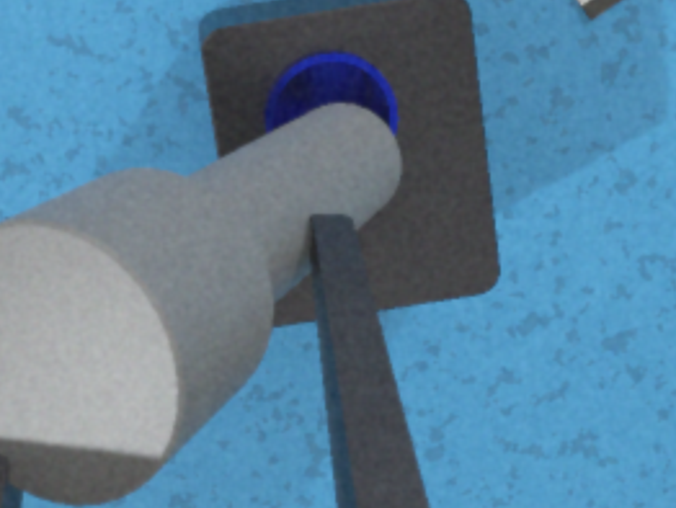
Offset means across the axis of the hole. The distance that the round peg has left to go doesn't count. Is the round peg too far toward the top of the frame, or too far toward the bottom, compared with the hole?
Too far toward the bottom
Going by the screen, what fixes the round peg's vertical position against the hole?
Bring it higher
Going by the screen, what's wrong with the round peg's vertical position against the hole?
It's low
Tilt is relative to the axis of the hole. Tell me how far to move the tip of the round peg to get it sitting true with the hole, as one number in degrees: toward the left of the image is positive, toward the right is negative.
26°
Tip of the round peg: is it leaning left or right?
Right.
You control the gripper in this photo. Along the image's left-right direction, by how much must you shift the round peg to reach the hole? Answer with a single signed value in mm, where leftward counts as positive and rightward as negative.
+2 mm
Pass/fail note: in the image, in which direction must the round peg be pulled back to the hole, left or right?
Left
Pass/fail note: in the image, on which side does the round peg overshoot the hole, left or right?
Right
